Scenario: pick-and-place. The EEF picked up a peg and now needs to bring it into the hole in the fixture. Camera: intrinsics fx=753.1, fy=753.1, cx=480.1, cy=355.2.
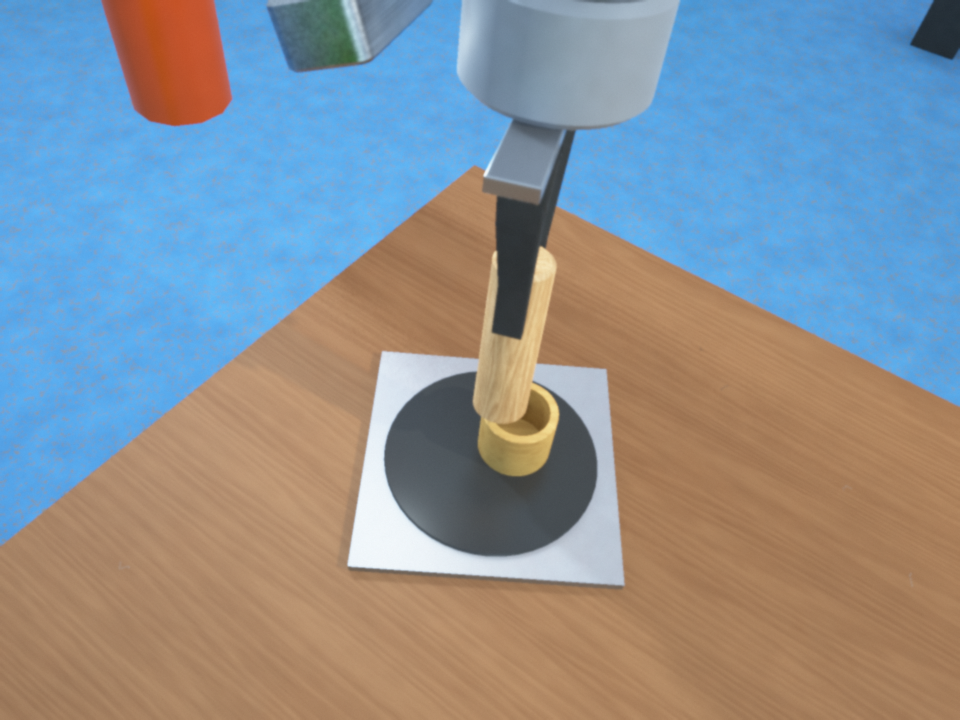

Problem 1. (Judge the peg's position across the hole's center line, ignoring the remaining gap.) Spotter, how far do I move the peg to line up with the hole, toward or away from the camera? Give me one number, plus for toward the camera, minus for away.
-6 mm
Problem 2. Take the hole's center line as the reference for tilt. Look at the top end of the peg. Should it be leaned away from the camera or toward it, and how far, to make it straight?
Toward the camera, 6 degrees
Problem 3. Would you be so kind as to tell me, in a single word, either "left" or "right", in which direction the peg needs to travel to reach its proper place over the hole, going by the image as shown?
right
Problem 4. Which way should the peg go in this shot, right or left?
It should go right.
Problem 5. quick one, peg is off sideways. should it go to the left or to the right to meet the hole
to the right
